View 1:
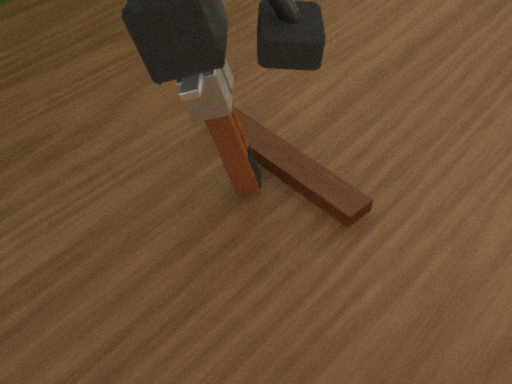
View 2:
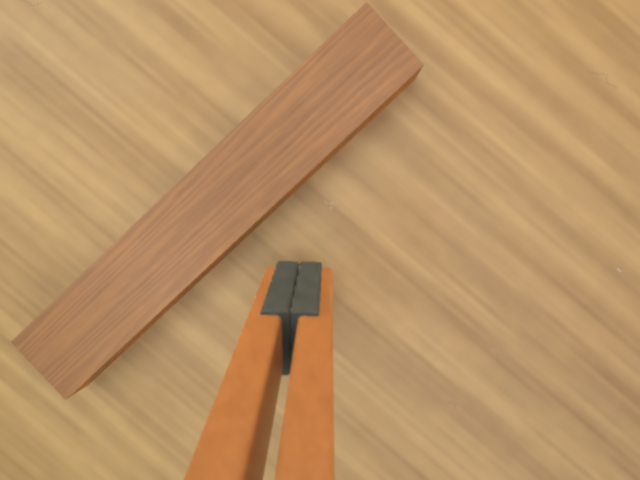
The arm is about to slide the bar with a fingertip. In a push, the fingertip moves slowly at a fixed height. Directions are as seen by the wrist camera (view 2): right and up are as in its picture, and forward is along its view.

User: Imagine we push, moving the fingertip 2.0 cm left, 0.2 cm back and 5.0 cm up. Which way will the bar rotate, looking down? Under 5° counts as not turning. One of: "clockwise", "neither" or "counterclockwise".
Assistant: counterclockwise

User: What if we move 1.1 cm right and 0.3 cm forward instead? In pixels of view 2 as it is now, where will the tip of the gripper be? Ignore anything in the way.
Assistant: (329, 287)

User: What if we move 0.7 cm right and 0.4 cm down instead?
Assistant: (318, 299)

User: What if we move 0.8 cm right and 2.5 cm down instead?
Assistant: (322, 355)
